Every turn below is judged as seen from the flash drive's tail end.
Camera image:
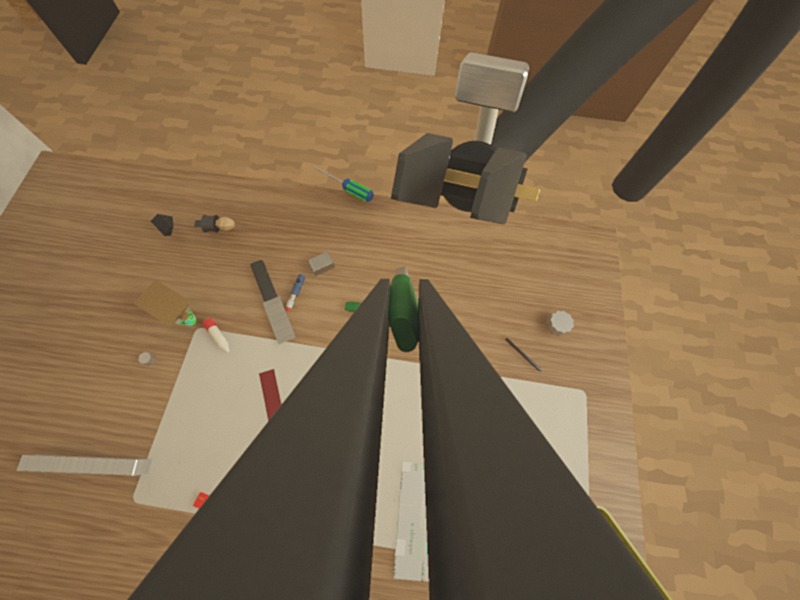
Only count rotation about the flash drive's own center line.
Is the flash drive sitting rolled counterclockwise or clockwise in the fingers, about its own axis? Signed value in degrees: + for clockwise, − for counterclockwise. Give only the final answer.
-18
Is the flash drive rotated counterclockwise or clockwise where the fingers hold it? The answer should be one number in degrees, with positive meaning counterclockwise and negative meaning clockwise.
18
